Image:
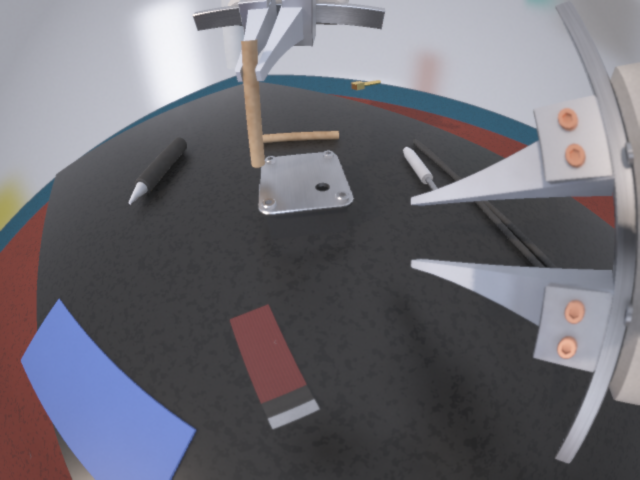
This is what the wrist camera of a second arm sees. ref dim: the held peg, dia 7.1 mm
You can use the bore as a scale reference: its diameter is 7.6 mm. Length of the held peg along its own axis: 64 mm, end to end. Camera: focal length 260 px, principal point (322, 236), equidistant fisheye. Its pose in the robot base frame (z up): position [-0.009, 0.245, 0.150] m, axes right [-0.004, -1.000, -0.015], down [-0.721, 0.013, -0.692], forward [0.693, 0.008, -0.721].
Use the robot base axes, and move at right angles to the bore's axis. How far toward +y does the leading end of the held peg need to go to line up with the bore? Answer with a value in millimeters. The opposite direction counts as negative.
-33.7
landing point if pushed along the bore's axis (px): (260, 175)
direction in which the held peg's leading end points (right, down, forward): [-0.04, 0.72, 0.70]
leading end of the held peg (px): (258, 164)
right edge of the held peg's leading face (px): (265, 163)

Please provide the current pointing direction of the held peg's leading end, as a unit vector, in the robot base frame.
[-0.03, 0.05, -1.00]
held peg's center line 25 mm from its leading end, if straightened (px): (250, 120)
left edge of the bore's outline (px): (315, 187)

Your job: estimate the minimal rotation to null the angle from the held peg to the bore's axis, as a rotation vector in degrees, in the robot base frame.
[-3, -2, 0]
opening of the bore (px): (322, 186)
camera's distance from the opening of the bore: 12.9 cm

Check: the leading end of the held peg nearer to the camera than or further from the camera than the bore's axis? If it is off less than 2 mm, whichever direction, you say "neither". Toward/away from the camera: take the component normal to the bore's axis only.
further

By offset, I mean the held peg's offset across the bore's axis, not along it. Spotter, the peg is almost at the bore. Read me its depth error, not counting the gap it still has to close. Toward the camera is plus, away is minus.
-17.3 mm

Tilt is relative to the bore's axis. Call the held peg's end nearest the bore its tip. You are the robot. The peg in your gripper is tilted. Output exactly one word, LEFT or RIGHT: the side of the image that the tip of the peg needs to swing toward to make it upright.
RIGHT

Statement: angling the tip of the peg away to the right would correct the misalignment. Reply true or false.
true

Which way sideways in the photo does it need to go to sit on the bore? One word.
right

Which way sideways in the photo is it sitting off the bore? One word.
left
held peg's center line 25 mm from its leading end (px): (254, 119)
